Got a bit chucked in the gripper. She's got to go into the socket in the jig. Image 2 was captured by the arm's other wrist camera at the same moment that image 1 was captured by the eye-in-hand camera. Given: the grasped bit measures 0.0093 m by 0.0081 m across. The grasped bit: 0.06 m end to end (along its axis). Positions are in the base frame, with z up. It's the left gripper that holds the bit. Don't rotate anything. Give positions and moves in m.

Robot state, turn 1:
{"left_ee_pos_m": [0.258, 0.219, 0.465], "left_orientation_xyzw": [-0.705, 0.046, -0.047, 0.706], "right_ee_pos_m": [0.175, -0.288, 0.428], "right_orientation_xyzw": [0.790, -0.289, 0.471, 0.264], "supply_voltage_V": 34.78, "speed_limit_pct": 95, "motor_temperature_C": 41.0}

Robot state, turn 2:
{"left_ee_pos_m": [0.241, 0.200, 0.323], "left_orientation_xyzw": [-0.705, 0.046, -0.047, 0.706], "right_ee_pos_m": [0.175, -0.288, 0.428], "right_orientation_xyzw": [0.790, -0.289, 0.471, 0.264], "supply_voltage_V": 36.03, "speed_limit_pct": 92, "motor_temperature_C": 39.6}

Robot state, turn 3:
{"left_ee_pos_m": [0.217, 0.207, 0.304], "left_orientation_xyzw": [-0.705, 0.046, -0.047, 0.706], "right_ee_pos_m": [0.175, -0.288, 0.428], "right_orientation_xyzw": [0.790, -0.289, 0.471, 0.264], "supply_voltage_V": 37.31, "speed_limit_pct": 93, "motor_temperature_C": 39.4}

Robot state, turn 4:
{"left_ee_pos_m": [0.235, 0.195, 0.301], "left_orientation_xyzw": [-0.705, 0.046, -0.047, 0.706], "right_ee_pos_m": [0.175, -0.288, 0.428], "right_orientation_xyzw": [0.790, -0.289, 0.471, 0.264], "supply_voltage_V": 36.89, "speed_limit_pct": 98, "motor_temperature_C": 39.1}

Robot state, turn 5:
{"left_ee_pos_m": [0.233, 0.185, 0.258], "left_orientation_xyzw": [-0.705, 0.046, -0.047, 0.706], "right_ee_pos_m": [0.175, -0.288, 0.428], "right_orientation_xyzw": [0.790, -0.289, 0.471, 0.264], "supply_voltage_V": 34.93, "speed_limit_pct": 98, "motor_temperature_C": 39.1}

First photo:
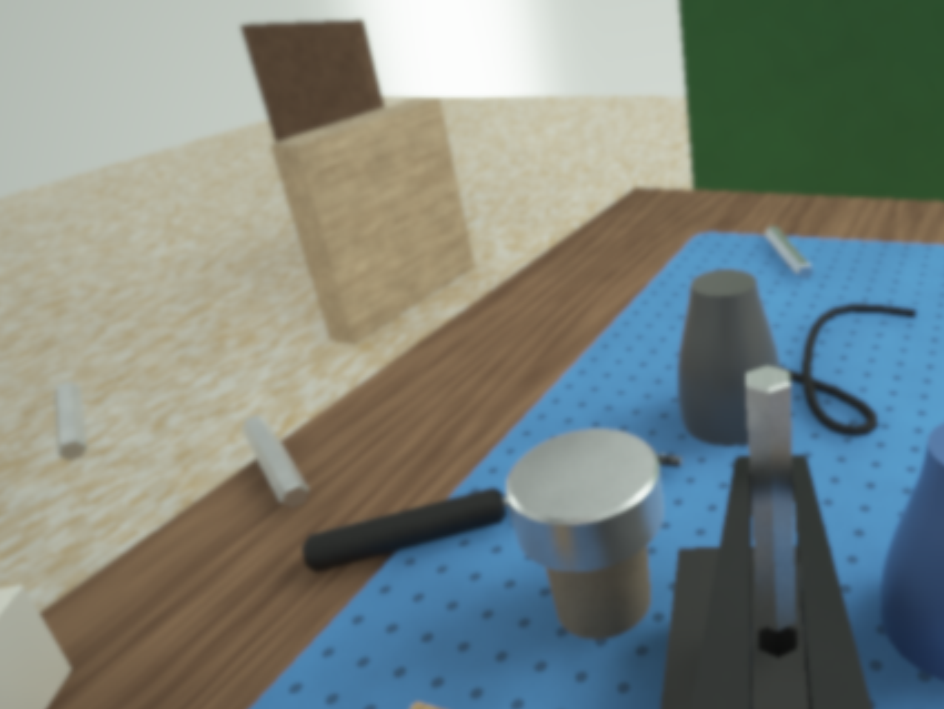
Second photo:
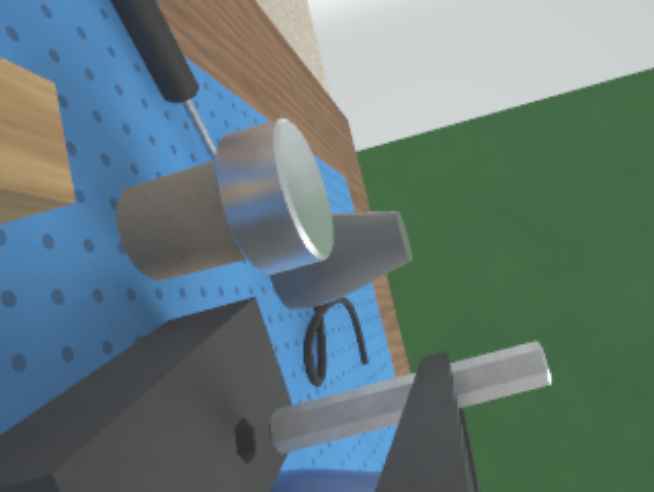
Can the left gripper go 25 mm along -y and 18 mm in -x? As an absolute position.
[0.215, 0.160, 0.258]
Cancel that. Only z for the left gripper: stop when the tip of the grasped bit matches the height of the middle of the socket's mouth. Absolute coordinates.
[0.233, 0.185, 0.251]
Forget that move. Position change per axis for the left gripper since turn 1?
[-0.025, -0.034, -0.207]
